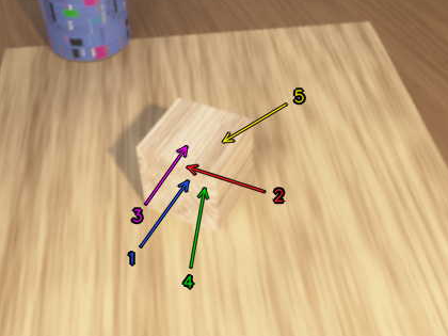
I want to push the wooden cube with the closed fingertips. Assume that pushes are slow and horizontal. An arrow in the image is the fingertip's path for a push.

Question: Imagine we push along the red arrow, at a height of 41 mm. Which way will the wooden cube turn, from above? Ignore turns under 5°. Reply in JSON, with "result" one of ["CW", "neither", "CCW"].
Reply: {"result": "CW"}
